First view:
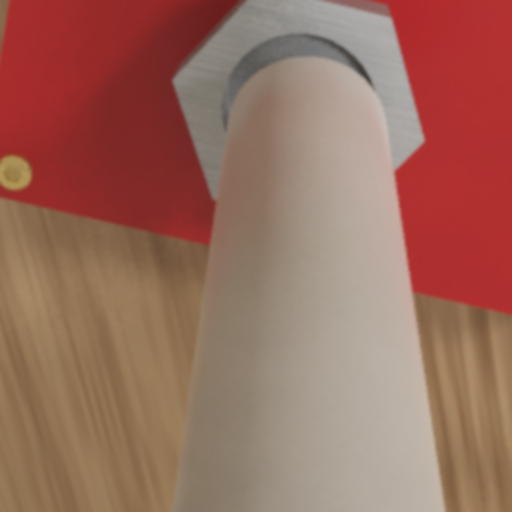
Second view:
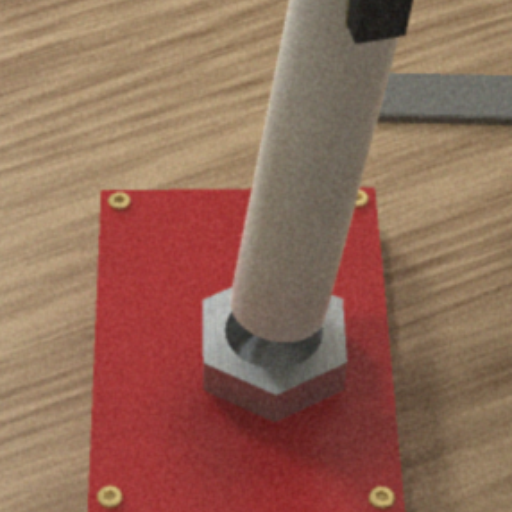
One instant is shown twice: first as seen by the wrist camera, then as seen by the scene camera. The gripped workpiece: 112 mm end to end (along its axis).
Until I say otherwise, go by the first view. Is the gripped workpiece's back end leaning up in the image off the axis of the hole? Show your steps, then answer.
Tip at x=307, y=131
50 mm back along its center line: x=307, y=296
If it were straight, that would be at x=300, y=246
The difference has a component of 50.7 px down in the image
At about 7.85 px/mm, that's 50.7 / 7.85 = 6.5 mm
Its back end leans asin(6.5 / 50) = 7° that way, so its tip points up in the image
=> no
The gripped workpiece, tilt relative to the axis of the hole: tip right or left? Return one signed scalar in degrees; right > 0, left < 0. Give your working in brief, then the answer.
Tip at x=307, y=131
50 mm back along its center line: x=307, y=296
If it were straight, that would be at x=300, y=246
The difference has a component of 6.0 px right
At about 8.47 px/mm, that's 6.0 / 8.47 = 0.7 mm
Its back end leans asin(0.7 / 50) = 1° that way, so its tip points left
=> -1
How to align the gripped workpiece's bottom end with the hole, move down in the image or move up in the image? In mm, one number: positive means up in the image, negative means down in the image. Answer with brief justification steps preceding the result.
Tip at x=307, y=131, hole at x=299, y=111
Gap along the axis ≈ 8.0 mm
Pushed straight in, it lands at x=307, y=118
Its miss has a component of 7.8 px down in the image
Scale that way ≈ 6.03 px/mm
Offset = 7.8 / 6.03 = 1.3 mm
=> +1.3
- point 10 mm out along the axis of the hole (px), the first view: x=298, y=127
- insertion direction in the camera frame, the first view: [-0.03, -0.35, 0.94]
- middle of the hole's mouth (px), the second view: x=273, y=330
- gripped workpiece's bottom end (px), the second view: x=278, y=305
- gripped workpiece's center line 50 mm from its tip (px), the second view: x=311, y=160
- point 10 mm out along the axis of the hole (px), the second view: x=275, y=305
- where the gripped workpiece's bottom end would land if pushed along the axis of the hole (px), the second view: x=277, y=325
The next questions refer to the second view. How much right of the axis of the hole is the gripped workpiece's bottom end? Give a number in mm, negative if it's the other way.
+0.8
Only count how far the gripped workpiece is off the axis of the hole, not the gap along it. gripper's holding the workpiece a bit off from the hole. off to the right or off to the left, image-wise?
to the right
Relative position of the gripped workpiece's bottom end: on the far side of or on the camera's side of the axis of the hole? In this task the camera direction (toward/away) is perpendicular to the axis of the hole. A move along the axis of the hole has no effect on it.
far side
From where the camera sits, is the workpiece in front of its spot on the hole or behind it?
behind
